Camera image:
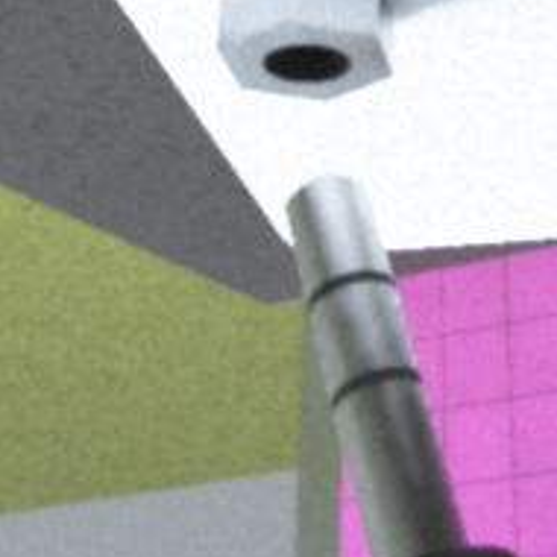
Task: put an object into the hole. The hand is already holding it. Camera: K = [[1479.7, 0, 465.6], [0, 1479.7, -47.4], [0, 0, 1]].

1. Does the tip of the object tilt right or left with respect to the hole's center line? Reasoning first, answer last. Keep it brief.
Tip at (323, 190)
20 mm back along its center line: (389, 437)
If it were straight, that would be at (317, 466)
The difference has a component of 69.8 px right
At about 14.88 px/mm, that's 69.8 / 14.88 = 4.7 mm
Its back end leans asin(4.7 / 20) = 14° that way, so its tip points left
Final answer: left
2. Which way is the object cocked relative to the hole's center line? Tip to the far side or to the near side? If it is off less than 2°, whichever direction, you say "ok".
far side
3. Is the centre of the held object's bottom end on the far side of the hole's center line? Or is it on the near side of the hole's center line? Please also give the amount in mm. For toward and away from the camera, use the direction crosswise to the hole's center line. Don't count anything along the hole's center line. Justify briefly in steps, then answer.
Tip at (323, 190), hole at (307, 63)
Gap along the axis ≈ 10.1 mm
Pushed straight in, it lands at (326, 69)
Its miss has a component of 5.2 px to the far side
Scale that way ≈ 5.72 px/mm
Offset = 5.2 / 5.72 = 0.9 mm
Final answer: 0.9 mm to the far side
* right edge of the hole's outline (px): (351, 64)
